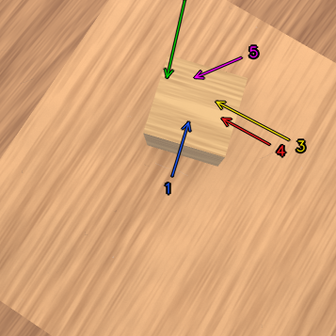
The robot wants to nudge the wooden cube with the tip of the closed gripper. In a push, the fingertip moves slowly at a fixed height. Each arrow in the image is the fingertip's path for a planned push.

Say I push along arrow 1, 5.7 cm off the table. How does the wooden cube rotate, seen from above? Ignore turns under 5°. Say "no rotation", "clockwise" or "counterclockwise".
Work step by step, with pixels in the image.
The push goes from [172, 176] to [188, 122].
In the image, it goes mostly up.
The center of mass is at [194, 113]. Projected to the push's height, it's at [195, 106].
The push's line passes through the center of mass.
Pushing up, through the center of mass, slides it with almost no turn.
Answer: no rotation
